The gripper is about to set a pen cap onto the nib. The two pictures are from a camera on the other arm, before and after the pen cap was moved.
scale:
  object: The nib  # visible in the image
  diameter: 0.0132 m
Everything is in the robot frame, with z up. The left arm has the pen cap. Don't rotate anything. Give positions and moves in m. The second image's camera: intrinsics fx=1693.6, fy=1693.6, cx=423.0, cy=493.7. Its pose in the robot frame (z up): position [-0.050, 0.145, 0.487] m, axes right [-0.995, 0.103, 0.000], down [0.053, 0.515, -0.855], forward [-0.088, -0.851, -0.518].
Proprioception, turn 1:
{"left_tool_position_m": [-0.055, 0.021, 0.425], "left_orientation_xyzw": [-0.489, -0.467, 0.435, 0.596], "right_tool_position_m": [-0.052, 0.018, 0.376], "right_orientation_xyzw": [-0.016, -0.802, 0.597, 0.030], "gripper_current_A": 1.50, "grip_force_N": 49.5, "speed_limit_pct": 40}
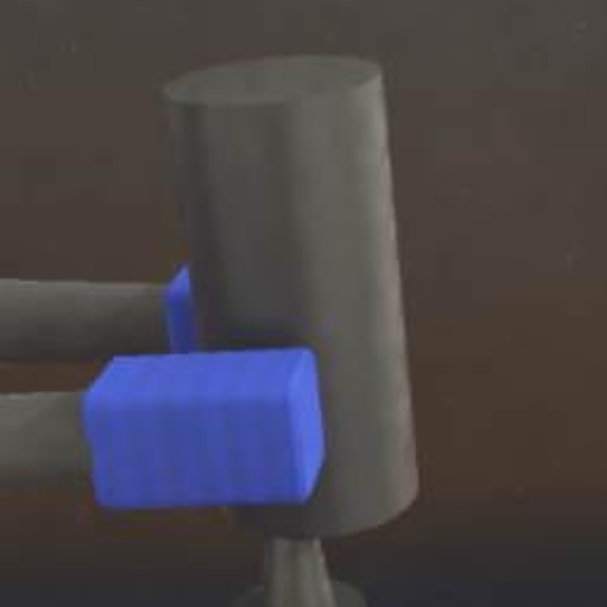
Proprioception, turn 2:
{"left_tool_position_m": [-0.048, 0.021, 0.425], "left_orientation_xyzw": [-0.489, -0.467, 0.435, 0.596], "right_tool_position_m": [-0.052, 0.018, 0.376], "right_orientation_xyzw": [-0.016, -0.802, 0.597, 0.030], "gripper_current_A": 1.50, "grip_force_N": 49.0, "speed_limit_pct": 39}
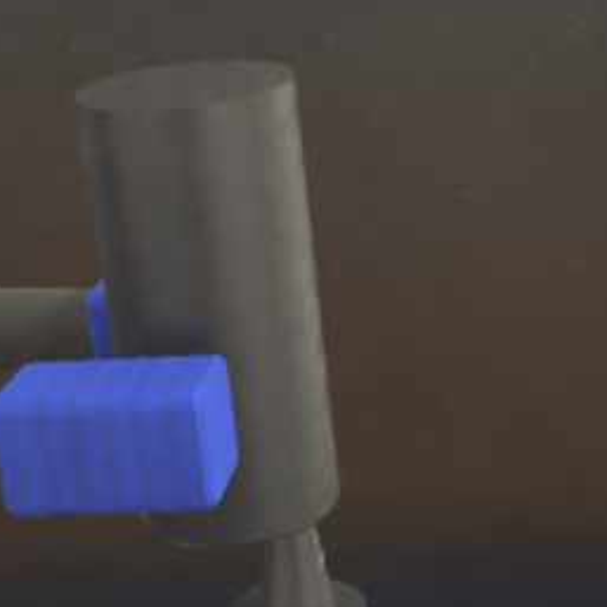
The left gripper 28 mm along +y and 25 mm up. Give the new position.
[-0.048, 0.049, 0.450]
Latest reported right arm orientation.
[-0.016, -0.802, 0.597, 0.030]
